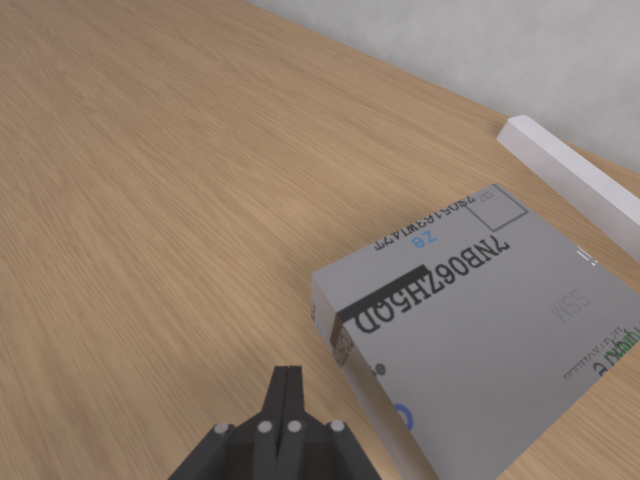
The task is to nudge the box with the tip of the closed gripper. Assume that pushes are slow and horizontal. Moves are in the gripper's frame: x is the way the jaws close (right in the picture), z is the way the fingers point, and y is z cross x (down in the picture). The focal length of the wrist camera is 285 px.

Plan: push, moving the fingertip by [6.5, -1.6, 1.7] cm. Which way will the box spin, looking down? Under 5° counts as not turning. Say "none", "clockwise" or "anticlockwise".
none

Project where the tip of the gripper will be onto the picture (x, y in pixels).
[409, 333]

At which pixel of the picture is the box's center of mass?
[456, 316]

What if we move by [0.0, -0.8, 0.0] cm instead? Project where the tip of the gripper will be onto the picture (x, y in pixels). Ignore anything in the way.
[288, 367]

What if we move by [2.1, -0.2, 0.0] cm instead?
[332, 378]

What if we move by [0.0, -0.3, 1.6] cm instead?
[290, 356]

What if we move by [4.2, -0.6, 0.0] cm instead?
[374, 370]
